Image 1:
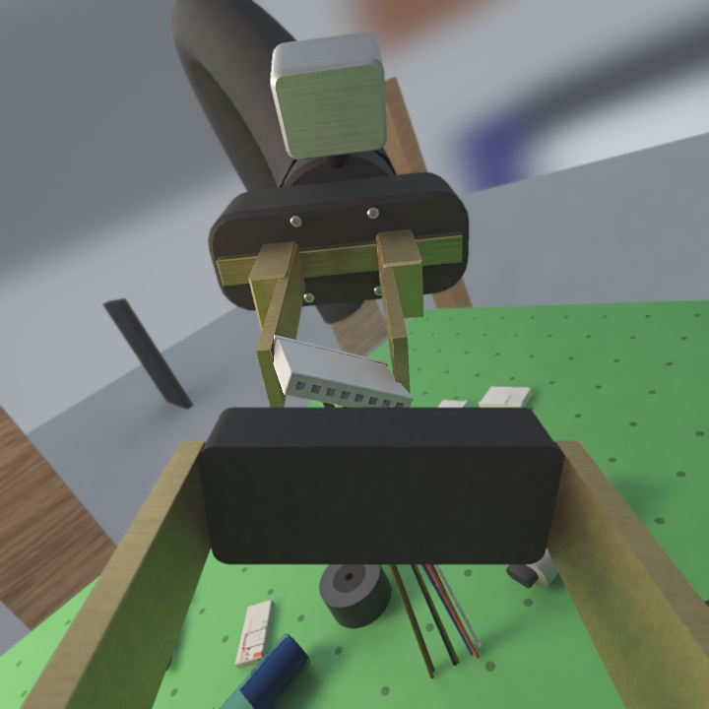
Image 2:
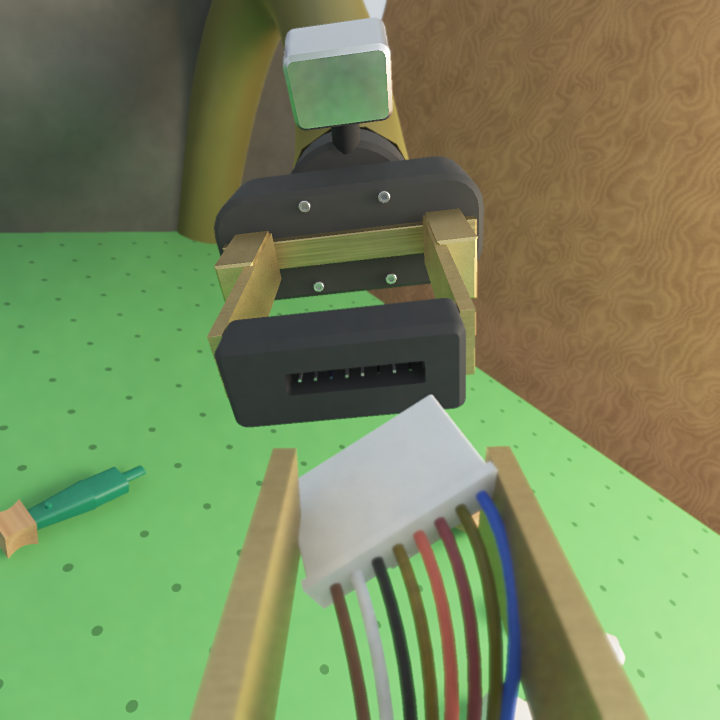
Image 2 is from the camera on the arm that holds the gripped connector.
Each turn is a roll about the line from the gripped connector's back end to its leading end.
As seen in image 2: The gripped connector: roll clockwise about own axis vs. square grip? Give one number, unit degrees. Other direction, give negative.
-27

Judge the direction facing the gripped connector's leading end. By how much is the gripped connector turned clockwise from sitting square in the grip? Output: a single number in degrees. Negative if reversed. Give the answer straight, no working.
27

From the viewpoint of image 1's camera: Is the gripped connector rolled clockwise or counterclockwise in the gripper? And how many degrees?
27 deg clockwise
